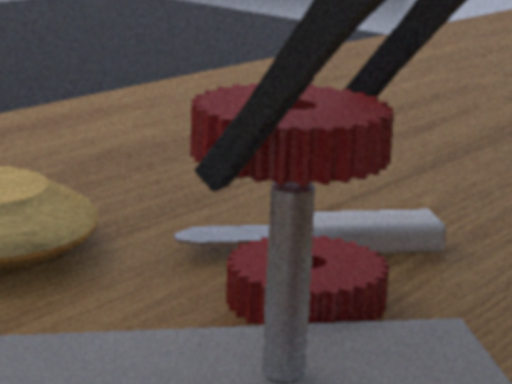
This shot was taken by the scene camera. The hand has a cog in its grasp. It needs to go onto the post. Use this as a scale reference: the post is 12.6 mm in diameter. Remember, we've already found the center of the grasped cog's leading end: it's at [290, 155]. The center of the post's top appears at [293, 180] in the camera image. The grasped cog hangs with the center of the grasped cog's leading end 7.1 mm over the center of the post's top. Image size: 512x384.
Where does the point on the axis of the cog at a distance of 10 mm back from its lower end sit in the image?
[292, 120]

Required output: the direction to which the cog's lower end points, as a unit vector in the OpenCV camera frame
[-0.06, 0.98, 0.18]

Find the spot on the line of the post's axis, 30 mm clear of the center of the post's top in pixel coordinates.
[299, 76]

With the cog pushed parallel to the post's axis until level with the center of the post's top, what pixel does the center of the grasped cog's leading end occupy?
[289, 179]

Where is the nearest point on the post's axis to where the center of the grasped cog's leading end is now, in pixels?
[294, 156]

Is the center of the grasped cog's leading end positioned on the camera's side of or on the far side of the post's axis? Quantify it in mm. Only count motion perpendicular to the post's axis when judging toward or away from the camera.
0.8 mm to the far side

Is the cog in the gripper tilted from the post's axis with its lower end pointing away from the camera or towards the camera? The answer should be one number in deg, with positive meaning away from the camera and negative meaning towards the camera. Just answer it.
0

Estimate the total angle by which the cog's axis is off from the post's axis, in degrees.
0
